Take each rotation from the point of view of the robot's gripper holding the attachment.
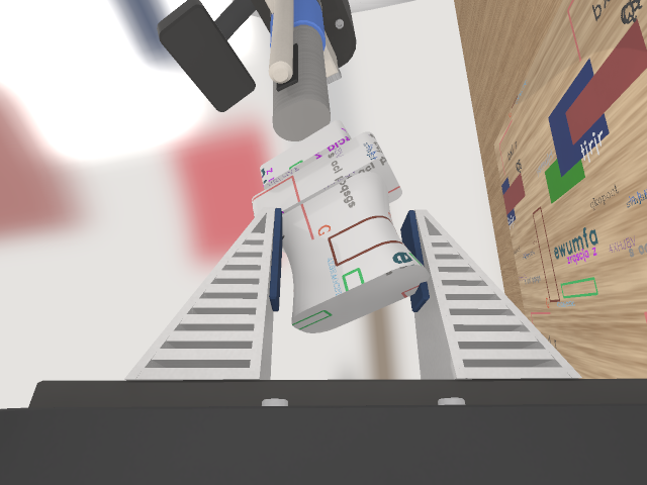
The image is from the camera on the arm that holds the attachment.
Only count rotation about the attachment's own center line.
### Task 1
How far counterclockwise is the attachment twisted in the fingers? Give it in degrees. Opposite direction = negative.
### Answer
+30
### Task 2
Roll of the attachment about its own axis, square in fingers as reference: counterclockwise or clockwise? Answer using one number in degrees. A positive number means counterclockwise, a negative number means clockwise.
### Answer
+30
